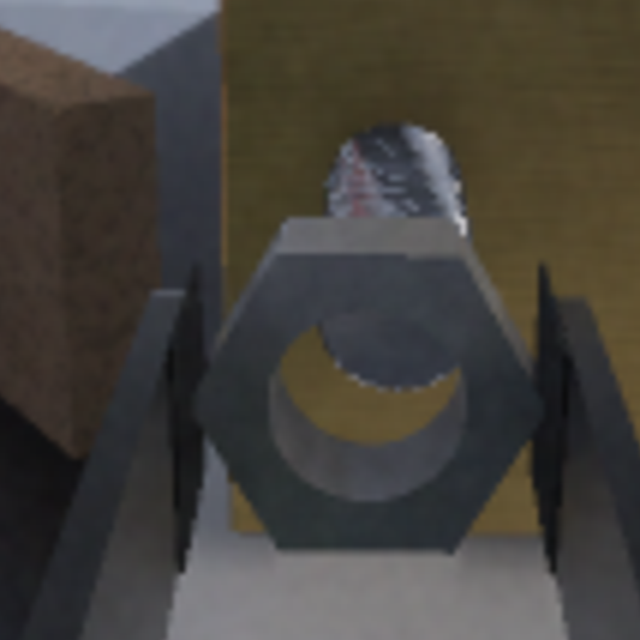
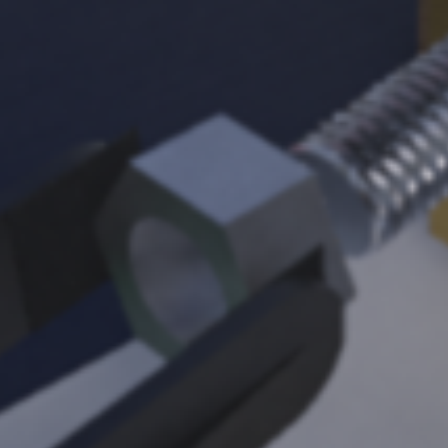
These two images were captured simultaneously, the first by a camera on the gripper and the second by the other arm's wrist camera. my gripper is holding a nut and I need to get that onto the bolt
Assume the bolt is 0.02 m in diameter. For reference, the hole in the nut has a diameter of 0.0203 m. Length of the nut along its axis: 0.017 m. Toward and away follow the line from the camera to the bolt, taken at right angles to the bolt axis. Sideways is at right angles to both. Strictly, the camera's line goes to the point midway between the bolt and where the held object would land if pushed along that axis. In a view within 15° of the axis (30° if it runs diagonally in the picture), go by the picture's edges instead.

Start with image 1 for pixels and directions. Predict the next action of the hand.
Swing the nut's tail end 6° away from the camera, pivoting on its leading end. Shift the nut 3.3 mm right and 1.0 mm towards the camera. Then guide it straight on.
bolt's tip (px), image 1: [398, 318]
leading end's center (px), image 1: [370, 357]
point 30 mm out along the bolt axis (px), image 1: [402, 433]
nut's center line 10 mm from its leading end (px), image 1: [368, 386]
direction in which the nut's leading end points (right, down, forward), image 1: [-0.04, -0.25, 0.97]
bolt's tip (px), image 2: [326, 204]
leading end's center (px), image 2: [266, 232]
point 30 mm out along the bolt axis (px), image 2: [174, 316]
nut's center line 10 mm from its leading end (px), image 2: [214, 262]
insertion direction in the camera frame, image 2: [0.70, -0.48, 0.53]
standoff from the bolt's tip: 9.2 mm
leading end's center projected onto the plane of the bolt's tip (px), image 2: [310, 199]
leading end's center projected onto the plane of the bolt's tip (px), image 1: [370, 325]
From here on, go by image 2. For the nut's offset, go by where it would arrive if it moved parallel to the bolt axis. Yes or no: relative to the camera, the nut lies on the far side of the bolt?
Yes
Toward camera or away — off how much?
2.9 mm away from the camera.
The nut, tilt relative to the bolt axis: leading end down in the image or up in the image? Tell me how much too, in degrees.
5° down
